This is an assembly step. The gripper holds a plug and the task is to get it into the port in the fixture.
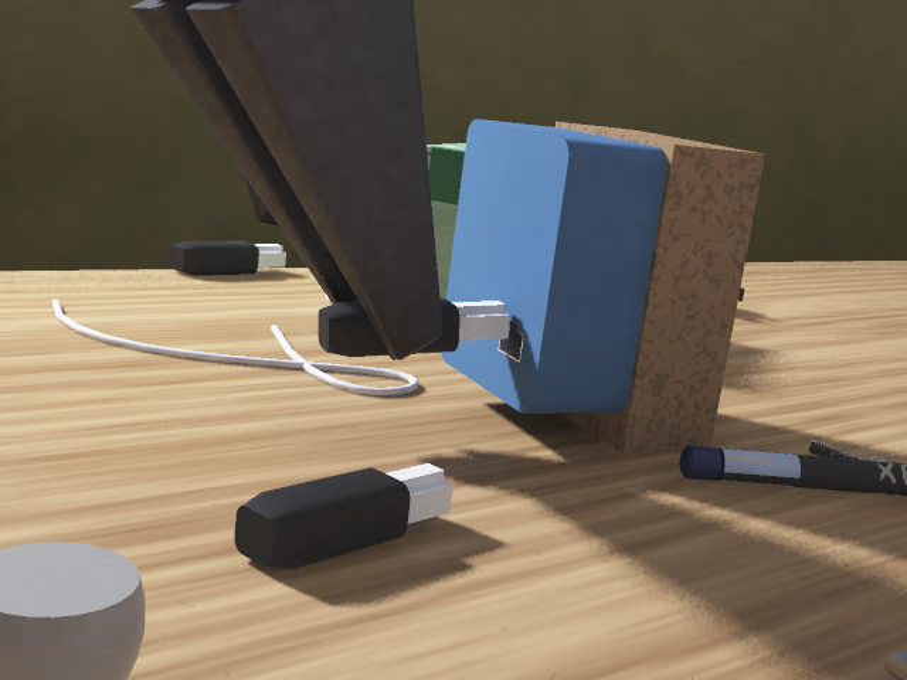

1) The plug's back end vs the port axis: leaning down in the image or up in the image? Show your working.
Tip at [501, 322]
50 mm back along its center line: [324, 330]
If it were straight, that would be at [330, 318]
The difference has a component of 12.0 px down in the image
At about 3.85 px/mm, that's 12.0 / 3.85 = 3.1 mm
Its back end leans asin(3.1 / 50) = 4° that way, so its tip points up in the image
Answer: Down
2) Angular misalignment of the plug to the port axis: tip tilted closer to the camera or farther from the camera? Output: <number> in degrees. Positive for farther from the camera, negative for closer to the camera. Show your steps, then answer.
Tip at [501, 322]
50 mm back along its center line: [324, 330]
If it were straight, that would be at [330, 318]
The difference has a component of 7.6 px farther from the camera
At about 1.32 px/mm, that's 7.6 / 1.32 = 5.8 mm
Its back end leans asin(5.8 / 50) = 7° that way, so its tip points closer to the camera
Answer: -7
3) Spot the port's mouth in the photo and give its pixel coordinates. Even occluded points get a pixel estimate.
[510, 342]
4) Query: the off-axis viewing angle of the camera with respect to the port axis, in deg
61 degrees
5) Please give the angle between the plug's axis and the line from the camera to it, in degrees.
68 degrees
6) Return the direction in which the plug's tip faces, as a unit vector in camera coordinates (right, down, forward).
[0.94, -0.05, 0.33]
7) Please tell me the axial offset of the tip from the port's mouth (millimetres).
2.4 mm
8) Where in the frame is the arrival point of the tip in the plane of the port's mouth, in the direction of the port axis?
[509, 322]
